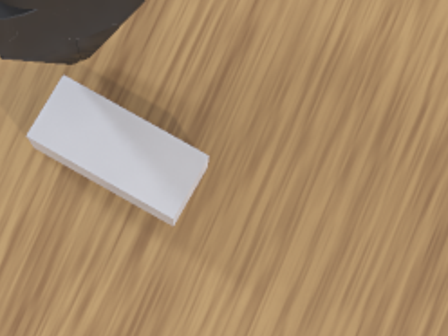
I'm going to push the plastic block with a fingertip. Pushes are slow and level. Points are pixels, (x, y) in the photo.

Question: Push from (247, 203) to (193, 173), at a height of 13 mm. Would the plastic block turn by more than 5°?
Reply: No
